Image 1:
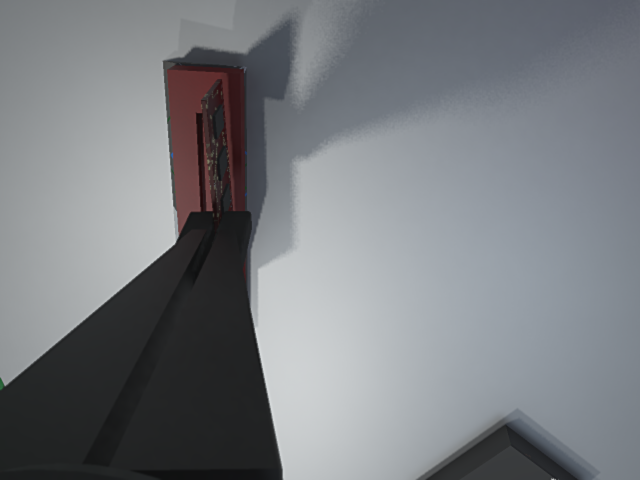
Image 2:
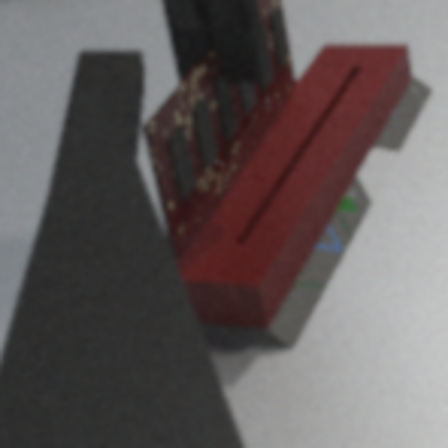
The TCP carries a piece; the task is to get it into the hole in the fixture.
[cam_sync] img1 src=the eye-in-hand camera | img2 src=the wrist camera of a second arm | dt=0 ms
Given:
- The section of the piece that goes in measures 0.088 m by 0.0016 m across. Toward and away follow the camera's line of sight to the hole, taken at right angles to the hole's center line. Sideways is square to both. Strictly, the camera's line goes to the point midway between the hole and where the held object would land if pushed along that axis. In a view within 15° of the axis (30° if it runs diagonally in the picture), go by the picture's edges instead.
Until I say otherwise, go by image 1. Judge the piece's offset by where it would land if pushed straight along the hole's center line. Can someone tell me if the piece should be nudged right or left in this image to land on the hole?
It should be nudged left.
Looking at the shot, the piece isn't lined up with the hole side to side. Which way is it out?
Right
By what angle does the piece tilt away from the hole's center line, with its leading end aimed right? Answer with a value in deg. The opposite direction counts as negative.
-1
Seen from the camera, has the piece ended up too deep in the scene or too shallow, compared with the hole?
Too shallow
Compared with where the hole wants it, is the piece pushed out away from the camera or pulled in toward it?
Pulled in
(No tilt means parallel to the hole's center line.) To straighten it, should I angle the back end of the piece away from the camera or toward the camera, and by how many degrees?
Toward the camera, 2 degrees
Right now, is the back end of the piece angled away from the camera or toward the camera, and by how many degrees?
Away from the camera, 2 degrees
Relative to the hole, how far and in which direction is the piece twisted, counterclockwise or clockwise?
It's twisted 3° counterclockwise.
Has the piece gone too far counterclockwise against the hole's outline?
Yes
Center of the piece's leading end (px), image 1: (230, 197)
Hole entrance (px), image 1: (204, 224)
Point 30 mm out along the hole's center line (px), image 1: (188, 260)
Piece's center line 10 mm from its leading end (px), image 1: (226, 208)
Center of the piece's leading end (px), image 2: (241, 159)
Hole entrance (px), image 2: (304, 145)
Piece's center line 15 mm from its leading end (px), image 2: (230, 103)
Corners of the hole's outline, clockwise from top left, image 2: (351, 69), (360, 69), (246, 241), (235, 240)
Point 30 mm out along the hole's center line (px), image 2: (284, 34)
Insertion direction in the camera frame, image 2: [0.18, 0.88, 0.43]
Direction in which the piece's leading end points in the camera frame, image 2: [0.18, 0.90, 0.40]
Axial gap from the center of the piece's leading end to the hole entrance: 3 mm
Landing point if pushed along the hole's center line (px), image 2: (244, 171)
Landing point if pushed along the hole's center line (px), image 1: (231, 194)
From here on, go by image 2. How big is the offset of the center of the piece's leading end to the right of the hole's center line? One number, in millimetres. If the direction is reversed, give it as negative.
-16
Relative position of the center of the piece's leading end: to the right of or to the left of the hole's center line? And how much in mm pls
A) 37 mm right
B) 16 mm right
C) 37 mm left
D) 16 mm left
D
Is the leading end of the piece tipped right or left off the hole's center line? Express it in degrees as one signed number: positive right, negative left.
-1
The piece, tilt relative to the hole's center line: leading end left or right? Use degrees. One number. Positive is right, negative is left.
-1
